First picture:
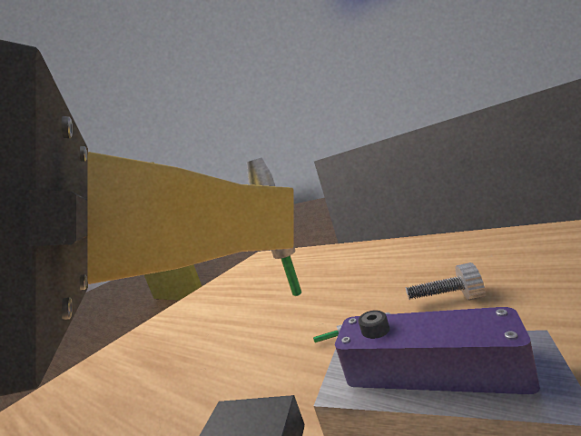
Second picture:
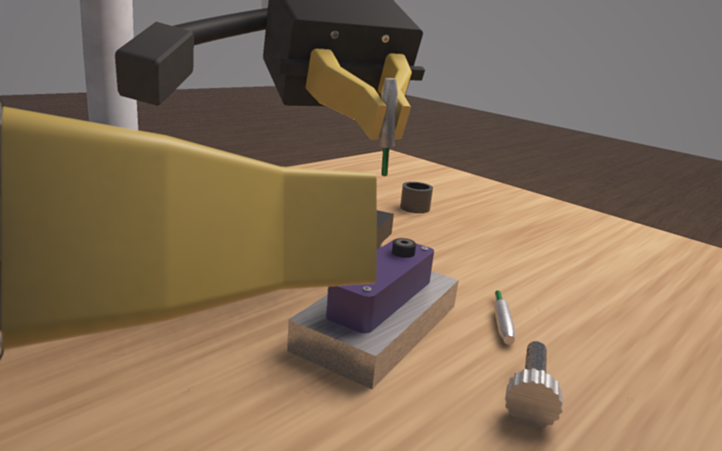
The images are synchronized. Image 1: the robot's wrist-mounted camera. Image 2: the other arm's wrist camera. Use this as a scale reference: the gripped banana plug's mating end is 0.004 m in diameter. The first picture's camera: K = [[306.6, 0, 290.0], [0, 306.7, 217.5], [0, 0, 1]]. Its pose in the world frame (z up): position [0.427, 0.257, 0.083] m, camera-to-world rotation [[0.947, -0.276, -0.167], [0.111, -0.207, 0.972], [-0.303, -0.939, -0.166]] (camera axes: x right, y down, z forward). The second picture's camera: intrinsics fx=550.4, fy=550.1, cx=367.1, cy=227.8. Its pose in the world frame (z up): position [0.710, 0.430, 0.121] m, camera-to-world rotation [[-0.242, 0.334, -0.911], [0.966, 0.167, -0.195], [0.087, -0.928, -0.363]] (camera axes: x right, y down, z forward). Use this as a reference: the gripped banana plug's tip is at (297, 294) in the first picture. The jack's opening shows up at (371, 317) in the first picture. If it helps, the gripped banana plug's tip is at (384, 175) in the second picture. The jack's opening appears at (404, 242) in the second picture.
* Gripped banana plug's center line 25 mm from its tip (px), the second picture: (387, 133)
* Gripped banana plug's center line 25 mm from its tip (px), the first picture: (279, 237)
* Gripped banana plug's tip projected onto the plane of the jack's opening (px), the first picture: (318, 356)
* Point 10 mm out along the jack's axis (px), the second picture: (406, 225)
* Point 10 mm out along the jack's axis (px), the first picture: (366, 298)

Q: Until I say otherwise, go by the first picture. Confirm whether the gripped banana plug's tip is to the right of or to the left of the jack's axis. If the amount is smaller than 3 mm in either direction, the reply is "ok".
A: Left

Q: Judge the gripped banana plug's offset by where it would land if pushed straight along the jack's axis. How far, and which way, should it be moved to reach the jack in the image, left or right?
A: 27.8 mm right

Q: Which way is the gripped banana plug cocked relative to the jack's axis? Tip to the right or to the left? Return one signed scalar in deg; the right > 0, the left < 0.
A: -0.8

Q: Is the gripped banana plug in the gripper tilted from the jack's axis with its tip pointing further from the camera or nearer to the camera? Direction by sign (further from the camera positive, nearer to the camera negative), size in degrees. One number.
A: 2.0

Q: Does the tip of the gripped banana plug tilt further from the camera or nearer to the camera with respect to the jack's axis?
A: Further
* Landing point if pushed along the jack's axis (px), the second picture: (379, 221)

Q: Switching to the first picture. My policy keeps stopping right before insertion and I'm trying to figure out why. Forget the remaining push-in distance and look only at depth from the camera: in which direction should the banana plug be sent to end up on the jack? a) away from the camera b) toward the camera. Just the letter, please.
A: a

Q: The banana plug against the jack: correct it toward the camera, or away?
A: away
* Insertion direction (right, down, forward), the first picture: [0.30, 0.94, 0.17]
